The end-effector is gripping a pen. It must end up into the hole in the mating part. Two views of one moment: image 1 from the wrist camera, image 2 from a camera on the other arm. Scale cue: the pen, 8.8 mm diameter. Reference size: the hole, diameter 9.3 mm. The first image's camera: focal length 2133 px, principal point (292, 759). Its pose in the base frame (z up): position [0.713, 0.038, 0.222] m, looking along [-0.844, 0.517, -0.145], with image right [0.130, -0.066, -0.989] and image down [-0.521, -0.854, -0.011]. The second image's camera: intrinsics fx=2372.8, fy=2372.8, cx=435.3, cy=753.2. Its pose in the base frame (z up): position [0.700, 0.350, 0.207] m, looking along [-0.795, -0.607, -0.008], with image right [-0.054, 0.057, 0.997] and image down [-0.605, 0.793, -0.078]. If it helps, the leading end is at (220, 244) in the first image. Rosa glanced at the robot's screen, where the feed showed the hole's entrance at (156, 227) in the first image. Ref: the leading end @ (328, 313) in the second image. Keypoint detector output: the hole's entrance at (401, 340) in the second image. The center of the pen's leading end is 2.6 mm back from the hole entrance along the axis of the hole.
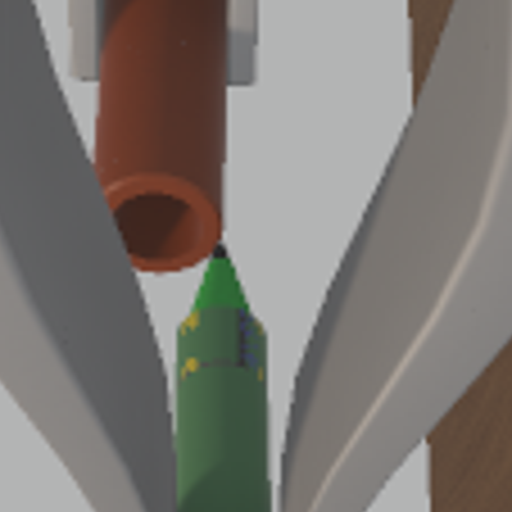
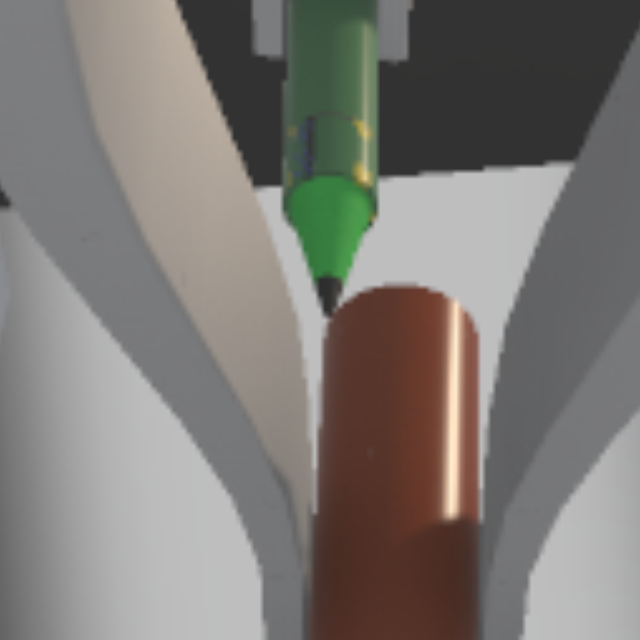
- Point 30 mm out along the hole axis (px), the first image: (145, 459)
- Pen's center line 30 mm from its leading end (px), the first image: (222, 468)
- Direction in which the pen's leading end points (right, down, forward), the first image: [-0.03, -0.82, 0.57]
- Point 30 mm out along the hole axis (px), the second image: (407, 122)
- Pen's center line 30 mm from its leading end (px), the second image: (332, 85)
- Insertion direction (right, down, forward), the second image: [-0.01, 0.80, -0.61]
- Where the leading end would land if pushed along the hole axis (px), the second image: (327, 333)
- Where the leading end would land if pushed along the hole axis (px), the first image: (220, 225)
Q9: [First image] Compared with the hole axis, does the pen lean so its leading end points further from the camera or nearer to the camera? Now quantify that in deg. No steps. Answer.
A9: Further, 3°
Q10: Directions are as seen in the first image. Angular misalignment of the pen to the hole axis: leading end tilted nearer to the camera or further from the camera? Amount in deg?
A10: Further, 3°
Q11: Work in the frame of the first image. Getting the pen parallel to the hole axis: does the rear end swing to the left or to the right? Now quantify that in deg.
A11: Left, 1°
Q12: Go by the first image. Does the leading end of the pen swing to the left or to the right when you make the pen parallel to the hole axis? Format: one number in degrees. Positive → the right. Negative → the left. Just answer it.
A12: 1
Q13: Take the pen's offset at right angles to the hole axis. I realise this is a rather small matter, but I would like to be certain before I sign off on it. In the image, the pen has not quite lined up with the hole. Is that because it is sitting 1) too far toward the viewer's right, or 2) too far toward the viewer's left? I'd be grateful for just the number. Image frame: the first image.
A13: 1
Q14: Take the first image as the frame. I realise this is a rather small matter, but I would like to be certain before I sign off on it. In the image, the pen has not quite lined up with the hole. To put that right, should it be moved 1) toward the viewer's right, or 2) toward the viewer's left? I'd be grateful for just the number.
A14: 2
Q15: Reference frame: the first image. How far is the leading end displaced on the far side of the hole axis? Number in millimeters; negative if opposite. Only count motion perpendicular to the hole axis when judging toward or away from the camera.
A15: -0.7
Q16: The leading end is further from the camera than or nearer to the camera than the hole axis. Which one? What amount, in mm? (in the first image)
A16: Nearer, 0.7 mm
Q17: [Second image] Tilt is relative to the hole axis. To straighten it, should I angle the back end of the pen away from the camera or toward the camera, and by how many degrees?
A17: Away from the camera, 3 degrees
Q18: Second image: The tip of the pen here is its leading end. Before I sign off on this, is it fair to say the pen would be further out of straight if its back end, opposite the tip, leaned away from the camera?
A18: No
